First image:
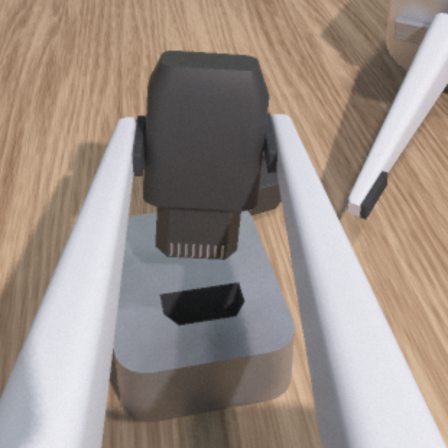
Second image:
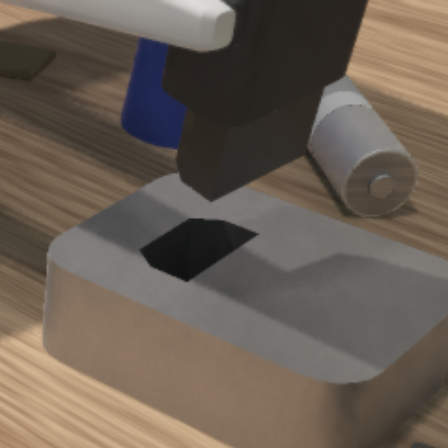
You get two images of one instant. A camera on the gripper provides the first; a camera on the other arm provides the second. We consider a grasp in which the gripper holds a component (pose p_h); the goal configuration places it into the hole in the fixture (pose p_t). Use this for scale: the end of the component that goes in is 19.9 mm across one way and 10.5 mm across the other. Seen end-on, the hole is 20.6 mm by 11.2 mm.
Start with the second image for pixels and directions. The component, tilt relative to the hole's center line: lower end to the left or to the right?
left
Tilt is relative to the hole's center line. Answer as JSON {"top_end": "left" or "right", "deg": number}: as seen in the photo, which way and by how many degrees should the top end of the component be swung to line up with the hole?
{"top_end": "left", "deg": 3.7}
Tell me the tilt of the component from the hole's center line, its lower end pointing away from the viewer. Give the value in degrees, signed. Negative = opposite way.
9.7
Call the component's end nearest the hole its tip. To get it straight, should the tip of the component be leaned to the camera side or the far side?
Lean it 9.7° to the camera side.
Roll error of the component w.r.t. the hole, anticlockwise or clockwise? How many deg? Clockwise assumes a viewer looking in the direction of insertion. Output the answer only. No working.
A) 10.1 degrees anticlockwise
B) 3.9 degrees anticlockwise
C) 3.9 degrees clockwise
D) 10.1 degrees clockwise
D
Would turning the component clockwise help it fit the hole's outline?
No.
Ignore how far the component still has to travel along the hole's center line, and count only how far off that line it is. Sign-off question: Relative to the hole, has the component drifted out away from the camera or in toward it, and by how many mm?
In toward the camera, 1.2 mm
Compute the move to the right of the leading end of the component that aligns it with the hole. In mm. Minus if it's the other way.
-3.8
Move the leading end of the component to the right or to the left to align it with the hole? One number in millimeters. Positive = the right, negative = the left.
-3.8
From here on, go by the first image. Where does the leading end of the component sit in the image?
(196,246)
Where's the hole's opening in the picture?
(203,304)
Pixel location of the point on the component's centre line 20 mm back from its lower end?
(201,172)
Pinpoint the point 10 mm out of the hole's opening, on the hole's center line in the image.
(202,274)
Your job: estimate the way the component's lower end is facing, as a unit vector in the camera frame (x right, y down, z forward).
[-0.07, 0.93, 0.35]
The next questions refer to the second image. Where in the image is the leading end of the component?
(232,162)
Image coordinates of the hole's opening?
(194,245)
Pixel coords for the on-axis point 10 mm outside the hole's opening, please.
(202,188)
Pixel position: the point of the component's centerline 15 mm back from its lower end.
(254,75)
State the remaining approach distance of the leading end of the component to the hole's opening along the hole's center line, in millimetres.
15.4 mm
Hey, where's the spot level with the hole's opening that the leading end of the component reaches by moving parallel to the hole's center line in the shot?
(217,251)
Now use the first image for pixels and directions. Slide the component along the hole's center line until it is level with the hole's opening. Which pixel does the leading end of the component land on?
(197,293)
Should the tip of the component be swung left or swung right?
It should be swung right.
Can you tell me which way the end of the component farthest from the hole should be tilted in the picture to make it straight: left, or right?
Left
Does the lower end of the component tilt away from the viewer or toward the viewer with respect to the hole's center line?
toward
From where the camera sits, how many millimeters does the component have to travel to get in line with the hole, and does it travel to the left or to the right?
1.4 mm, to the right
